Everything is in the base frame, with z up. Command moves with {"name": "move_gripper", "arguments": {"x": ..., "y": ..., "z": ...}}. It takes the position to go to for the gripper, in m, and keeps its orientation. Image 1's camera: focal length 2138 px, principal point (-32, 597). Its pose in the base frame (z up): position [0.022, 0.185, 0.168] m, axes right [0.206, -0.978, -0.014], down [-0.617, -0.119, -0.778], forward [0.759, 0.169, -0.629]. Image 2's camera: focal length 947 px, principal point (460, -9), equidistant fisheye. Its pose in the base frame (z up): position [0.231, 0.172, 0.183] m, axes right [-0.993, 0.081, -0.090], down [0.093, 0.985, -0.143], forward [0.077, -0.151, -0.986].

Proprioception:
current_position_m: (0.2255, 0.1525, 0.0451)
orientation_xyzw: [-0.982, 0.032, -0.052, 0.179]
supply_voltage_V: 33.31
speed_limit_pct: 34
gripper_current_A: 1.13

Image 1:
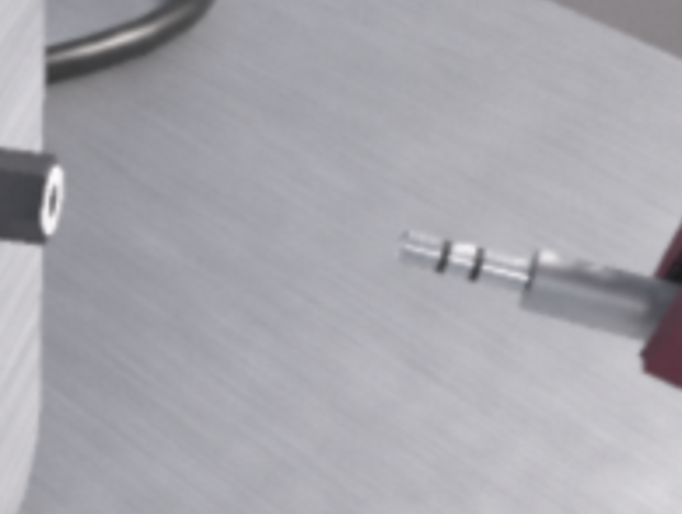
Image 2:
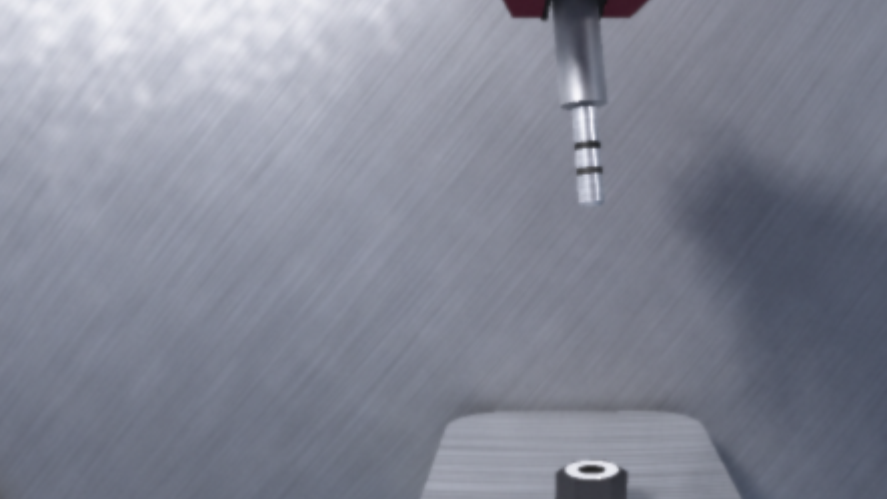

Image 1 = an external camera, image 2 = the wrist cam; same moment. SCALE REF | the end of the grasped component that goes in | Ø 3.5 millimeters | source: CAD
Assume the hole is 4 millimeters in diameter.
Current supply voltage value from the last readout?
33.31 V
